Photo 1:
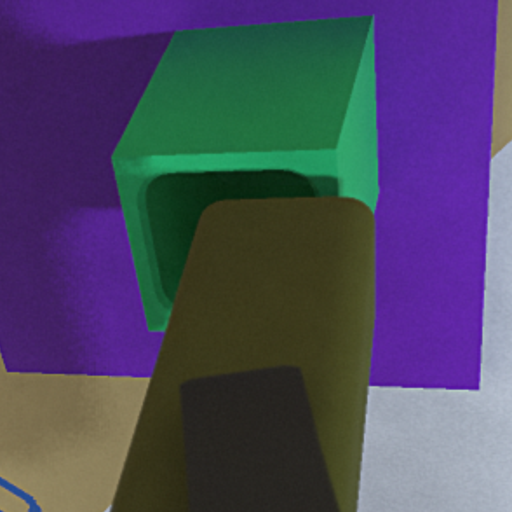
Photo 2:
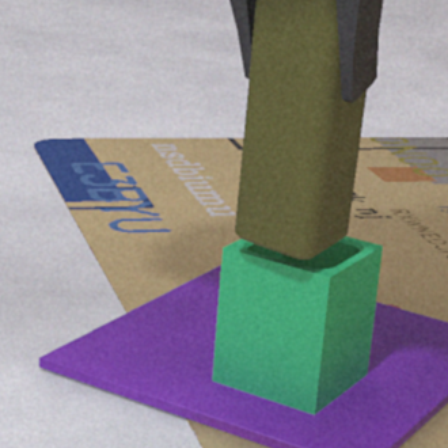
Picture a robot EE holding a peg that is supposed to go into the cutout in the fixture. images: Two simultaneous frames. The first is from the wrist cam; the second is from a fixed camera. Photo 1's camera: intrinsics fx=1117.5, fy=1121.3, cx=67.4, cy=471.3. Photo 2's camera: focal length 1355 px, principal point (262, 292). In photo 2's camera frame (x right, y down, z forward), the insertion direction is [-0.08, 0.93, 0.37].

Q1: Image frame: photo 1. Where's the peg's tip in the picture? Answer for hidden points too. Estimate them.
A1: (288, 268)
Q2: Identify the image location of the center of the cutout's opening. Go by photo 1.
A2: (232, 249)
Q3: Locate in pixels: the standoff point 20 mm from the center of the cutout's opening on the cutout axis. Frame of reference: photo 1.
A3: (201, 340)
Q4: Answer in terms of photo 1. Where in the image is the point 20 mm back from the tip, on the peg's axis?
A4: (271, 359)
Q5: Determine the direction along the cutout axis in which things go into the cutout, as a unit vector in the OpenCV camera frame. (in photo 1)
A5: [0.30, -0.72, 0.63]
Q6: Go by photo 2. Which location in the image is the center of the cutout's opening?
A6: (304, 246)
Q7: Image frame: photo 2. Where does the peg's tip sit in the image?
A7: (291, 236)
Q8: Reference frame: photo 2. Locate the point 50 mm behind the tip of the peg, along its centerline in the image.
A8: (313, 40)
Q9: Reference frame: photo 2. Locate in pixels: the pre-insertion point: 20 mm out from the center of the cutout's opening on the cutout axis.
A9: (312, 171)
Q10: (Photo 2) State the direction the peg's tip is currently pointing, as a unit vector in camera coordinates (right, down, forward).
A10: [-0.09, 0.89, 0.45]
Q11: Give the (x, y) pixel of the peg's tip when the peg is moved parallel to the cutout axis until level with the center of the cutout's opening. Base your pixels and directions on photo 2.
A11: (289, 255)
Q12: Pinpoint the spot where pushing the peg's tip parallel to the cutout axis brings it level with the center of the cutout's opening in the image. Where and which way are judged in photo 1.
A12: (295, 246)
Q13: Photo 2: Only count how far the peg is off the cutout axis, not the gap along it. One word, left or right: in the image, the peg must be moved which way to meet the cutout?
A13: right
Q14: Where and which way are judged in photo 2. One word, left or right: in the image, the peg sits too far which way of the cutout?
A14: left
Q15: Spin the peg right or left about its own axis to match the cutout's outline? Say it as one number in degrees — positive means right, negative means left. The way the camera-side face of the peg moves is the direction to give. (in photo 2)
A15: 2
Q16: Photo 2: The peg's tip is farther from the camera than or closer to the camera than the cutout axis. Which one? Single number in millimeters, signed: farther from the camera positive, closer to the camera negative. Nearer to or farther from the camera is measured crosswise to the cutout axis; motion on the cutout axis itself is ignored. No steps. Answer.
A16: -8.1
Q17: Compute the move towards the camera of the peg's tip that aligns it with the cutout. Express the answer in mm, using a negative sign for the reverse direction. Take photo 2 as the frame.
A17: -8.1
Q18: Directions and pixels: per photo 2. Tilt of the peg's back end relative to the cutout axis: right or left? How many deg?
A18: right, 1 degree
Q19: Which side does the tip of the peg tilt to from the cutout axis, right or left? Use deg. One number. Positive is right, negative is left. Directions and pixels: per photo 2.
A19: -1
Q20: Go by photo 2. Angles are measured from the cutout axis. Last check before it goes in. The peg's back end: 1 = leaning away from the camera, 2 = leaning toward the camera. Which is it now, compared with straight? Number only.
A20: 2
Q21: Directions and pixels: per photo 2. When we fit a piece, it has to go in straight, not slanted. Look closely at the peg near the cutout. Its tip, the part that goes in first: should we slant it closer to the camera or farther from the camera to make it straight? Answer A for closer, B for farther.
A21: A
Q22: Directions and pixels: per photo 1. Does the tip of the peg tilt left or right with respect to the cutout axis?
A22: left
